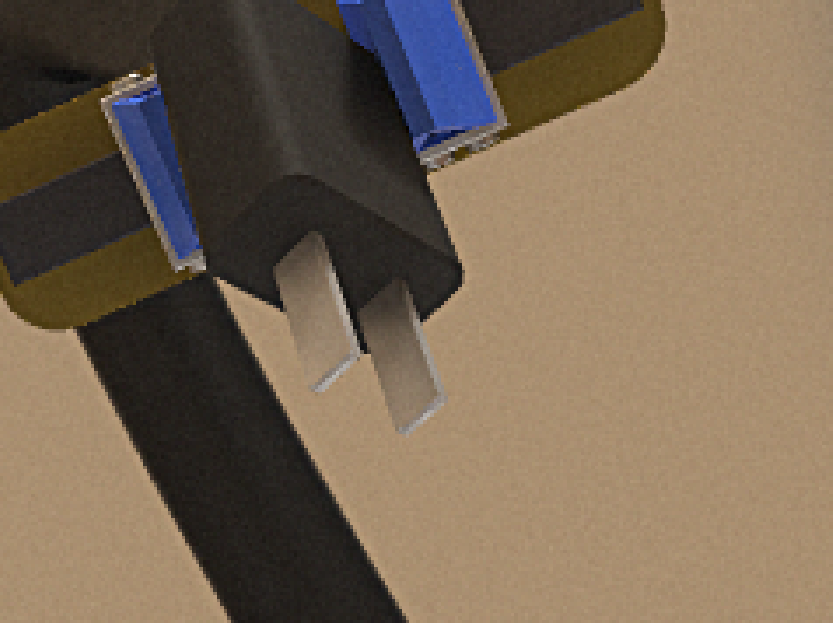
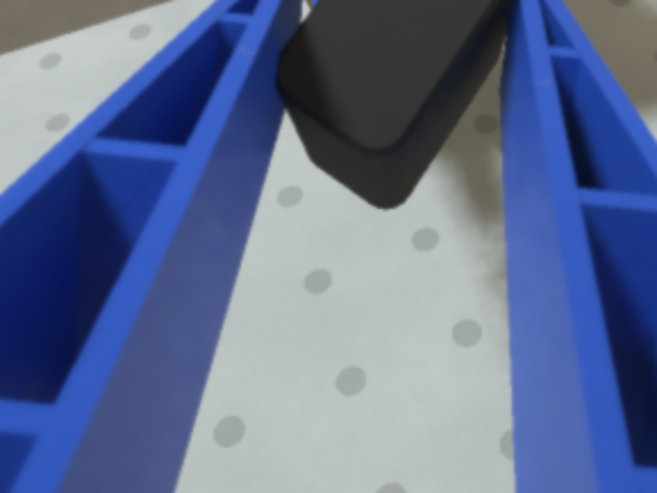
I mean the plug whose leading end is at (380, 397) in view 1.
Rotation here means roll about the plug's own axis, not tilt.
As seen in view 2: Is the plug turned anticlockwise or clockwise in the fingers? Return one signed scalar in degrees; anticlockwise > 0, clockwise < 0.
-28.4
